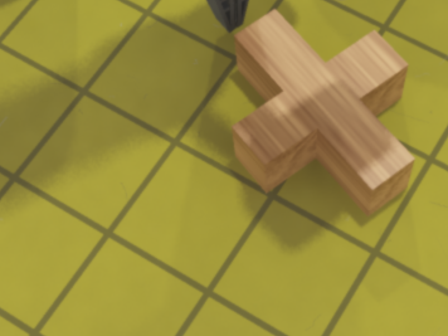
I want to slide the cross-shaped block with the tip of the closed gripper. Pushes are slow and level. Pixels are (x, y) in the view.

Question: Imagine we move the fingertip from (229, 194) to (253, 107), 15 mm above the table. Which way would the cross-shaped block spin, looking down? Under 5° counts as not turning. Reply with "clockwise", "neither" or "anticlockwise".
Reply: clockwise
